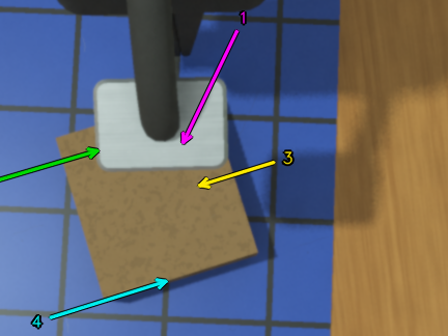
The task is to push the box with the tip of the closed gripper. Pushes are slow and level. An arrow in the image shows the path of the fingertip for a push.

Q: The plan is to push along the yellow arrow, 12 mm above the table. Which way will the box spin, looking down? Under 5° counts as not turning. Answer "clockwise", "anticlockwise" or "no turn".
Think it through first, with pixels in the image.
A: The push goes from (273, 162) to (199, 185).
In the image, it goes mostly left.
The center of mass is at (158, 197).
The push's line passes through the center of mass.
Pushing left, through the center of mass, slides it with almost no turn.
Answer: no turn
